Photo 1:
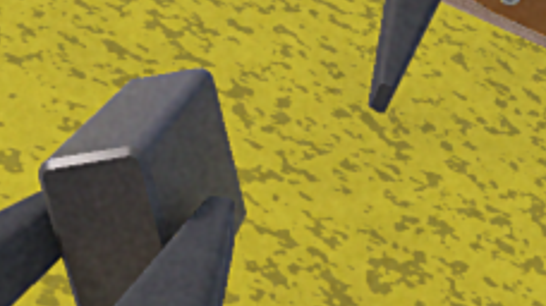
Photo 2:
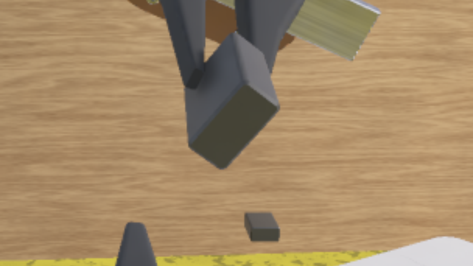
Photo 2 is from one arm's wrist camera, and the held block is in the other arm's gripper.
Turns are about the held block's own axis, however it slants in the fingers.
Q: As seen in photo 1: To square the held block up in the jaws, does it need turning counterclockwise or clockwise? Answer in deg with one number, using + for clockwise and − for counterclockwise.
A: 14
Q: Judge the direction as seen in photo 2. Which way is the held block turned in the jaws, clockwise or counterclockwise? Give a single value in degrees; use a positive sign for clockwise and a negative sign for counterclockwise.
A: 14
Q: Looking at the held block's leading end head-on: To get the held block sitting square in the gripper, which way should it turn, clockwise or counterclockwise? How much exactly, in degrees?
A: Counterclockwise, 14°
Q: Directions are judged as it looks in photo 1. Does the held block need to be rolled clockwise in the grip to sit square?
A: Yes
